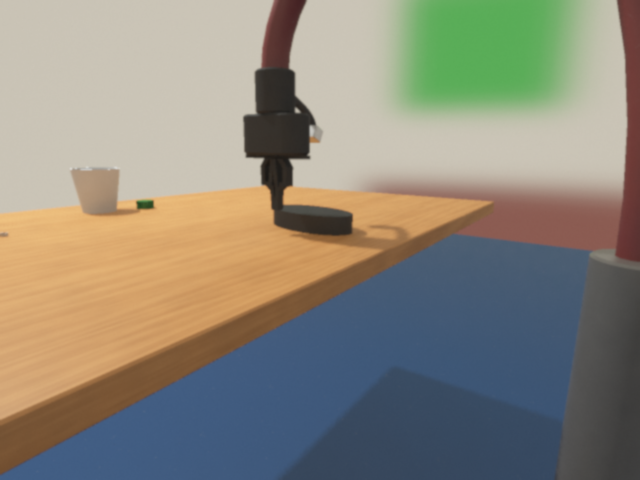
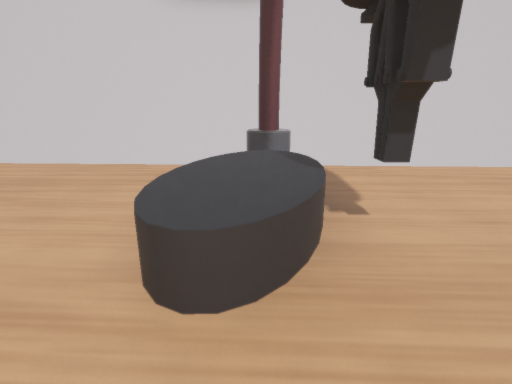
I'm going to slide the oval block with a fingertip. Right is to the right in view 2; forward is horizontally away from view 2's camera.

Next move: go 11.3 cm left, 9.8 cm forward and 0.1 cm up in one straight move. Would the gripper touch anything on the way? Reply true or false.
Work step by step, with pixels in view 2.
Path of the gripper's tip: (390, 159) to (206, 138)
Height above the table: 3.9 cm to 4.0 cm
Nothing is in the way.
Answer: false
